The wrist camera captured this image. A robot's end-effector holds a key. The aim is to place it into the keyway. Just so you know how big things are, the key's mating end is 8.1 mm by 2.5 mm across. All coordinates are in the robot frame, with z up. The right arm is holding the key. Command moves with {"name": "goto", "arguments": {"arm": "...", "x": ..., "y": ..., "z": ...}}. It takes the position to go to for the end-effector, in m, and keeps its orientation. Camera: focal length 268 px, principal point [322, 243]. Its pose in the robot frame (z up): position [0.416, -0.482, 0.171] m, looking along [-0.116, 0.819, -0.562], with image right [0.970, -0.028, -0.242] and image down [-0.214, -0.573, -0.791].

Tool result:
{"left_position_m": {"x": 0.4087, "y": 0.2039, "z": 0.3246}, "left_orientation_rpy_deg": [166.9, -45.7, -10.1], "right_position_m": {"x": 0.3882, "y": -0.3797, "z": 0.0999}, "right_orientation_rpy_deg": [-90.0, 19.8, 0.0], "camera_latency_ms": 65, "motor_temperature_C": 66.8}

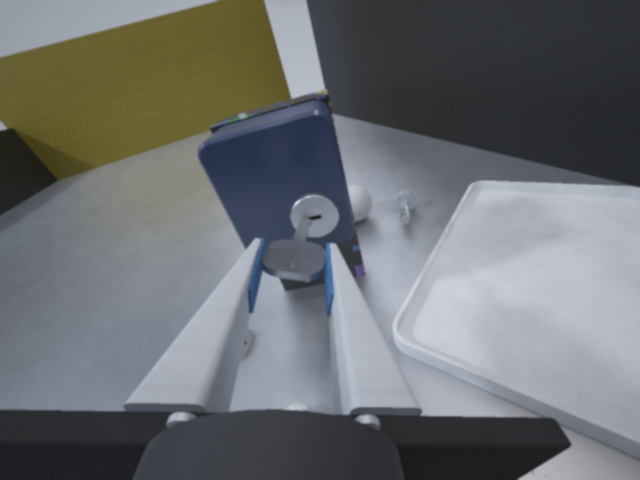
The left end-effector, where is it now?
{"x": 0.4087, "y": 0.2039, "z": 0.3246}
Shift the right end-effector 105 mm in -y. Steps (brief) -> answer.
Now at {"x": 0.3882, "y": -0.3797, "z": 0.0999}
Move by {"x": 0.0000, "y": -0.1050, "z": 0.0000}
x: 0.3882 + 0.0000 = 0.3882
y: -0.3797 - 0.1050 = -0.4847
z: 0.0999 + 0.0000 = 0.0999
=> {"name": "goto", "arguments": {"arm": "right", "x": 0.3882, "y": -0.4847, "z": 0.0999}}
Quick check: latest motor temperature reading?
66.8 C
